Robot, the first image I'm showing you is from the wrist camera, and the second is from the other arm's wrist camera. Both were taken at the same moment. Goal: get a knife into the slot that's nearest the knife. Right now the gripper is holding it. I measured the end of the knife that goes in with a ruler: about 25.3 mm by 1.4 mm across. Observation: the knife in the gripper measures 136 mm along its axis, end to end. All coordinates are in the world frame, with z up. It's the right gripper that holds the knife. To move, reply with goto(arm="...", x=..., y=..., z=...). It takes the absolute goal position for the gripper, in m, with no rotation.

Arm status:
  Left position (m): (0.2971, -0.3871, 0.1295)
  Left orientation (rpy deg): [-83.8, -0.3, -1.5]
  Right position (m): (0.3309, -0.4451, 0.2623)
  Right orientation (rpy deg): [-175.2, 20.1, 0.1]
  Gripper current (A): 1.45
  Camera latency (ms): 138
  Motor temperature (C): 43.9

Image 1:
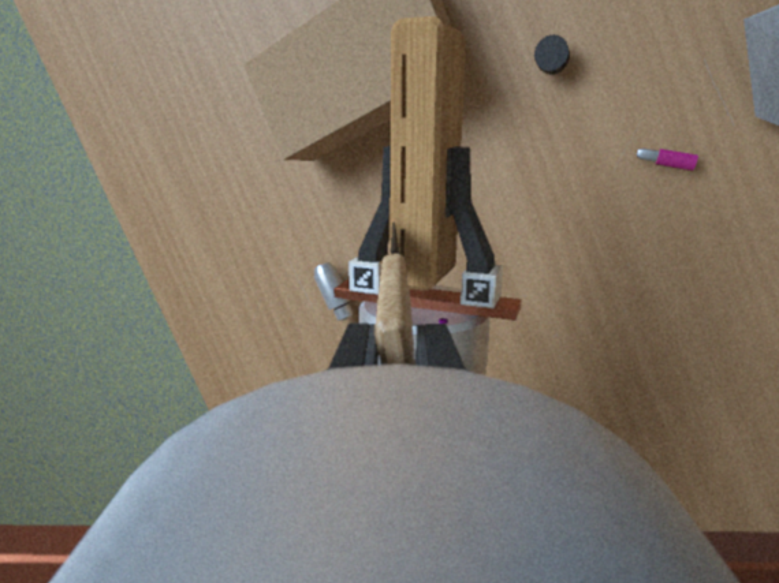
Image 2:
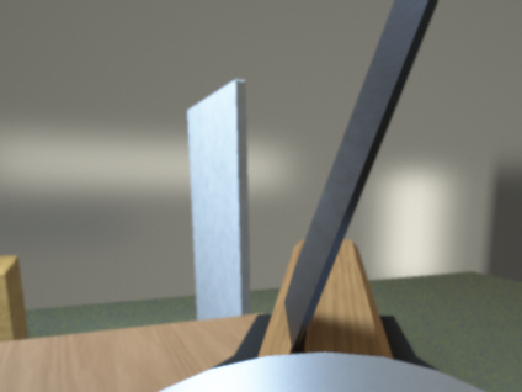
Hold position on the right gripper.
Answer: goto(arm="right", x=0.3309, y=-0.4451, z=0.2623)
